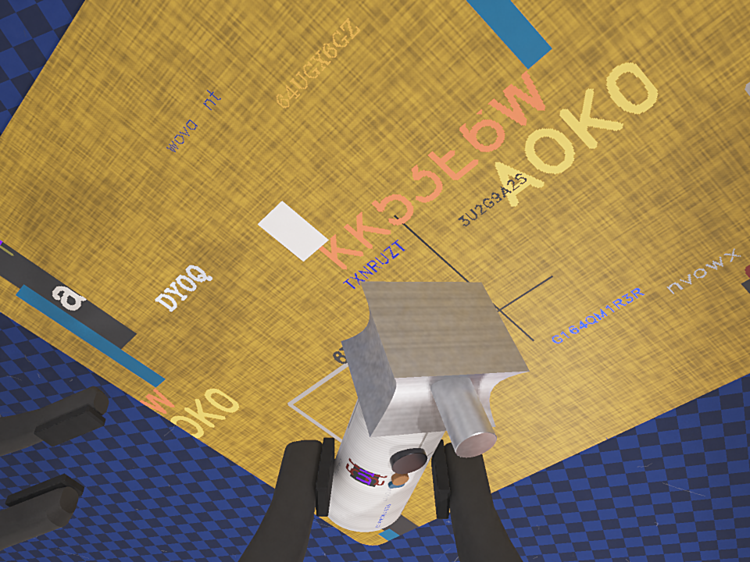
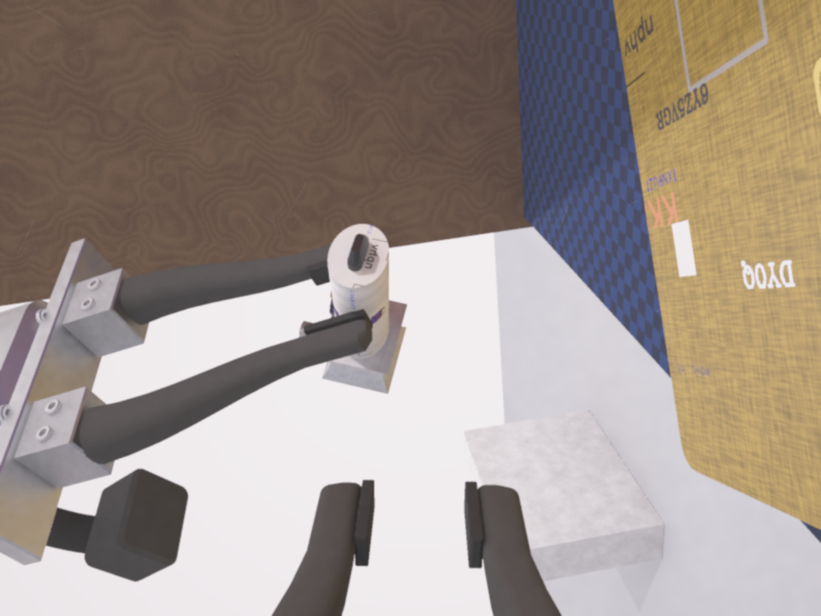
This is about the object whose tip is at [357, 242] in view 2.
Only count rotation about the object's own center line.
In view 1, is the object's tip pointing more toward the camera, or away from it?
Away
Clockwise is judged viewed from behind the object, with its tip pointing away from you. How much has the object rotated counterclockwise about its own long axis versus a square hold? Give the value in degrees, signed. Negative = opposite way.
17
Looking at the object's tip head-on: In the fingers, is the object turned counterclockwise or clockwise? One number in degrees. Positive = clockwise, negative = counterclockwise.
17
